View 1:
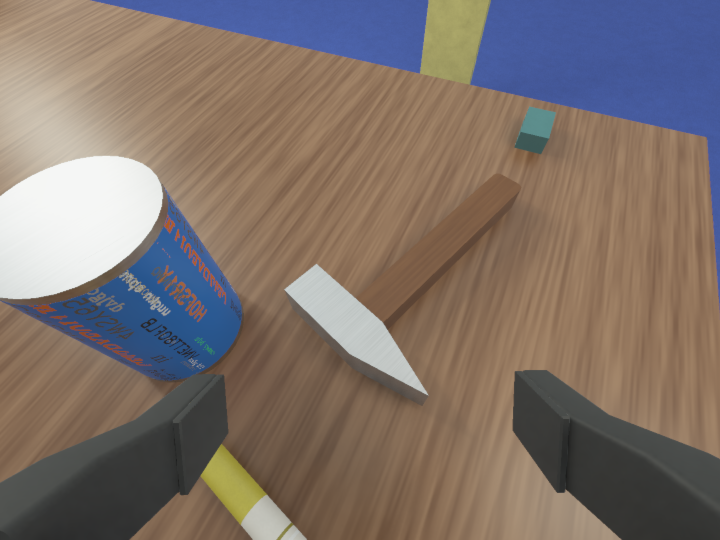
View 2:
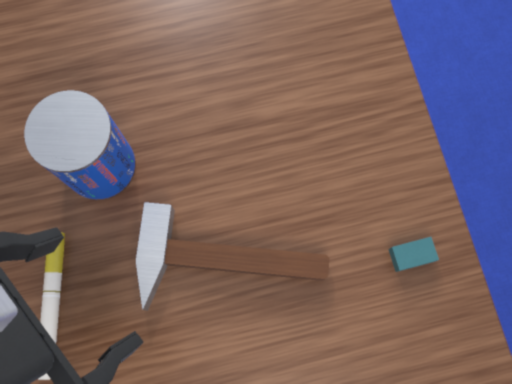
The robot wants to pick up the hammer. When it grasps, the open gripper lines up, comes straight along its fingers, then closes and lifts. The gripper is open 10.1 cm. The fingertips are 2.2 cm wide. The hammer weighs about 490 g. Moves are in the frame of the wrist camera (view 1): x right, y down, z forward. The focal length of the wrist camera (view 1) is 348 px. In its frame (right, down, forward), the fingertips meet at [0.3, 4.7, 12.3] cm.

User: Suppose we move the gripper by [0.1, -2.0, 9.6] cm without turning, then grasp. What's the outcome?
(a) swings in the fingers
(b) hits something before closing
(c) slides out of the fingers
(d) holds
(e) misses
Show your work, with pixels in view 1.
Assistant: Open fingertips: [286, 314] and [446, 311]
Their height above the table: 1.5 cm
Way in: clear.
The fingers overlap it by 2.4 cm from their tips.
They meet a corner or a slope.
That's too steep for friction to hold.
Answer: c

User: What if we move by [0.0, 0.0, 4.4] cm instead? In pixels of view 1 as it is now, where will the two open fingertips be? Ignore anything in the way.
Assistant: [262, 368] and [472, 365]

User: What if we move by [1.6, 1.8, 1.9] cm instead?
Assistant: [282, 430] and [531, 428]
